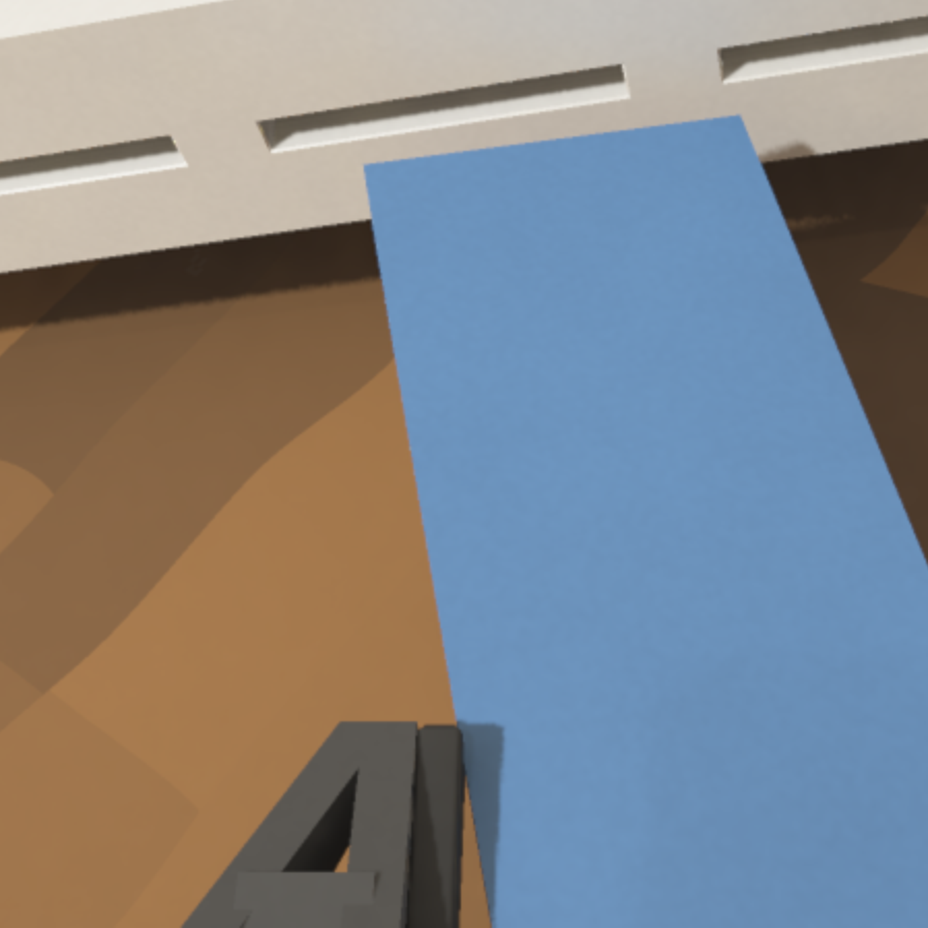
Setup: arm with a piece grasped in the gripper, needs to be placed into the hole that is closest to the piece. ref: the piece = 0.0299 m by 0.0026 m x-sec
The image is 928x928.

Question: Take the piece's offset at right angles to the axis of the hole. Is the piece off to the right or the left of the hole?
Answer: It's off to the right.

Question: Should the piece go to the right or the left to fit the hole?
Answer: It should go to the left.

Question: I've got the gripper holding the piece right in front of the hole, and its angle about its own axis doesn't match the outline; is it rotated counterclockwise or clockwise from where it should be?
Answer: It's rotated 11° clockwise from where it should be.

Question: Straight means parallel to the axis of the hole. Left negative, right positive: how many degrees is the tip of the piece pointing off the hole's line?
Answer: -11°

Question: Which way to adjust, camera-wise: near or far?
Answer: Far.

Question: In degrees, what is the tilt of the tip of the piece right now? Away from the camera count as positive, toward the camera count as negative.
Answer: +2°

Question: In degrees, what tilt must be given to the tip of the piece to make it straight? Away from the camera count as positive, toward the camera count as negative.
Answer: -2°

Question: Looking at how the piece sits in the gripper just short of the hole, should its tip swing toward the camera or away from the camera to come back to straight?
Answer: Its tip should swing 2° toward the camera.
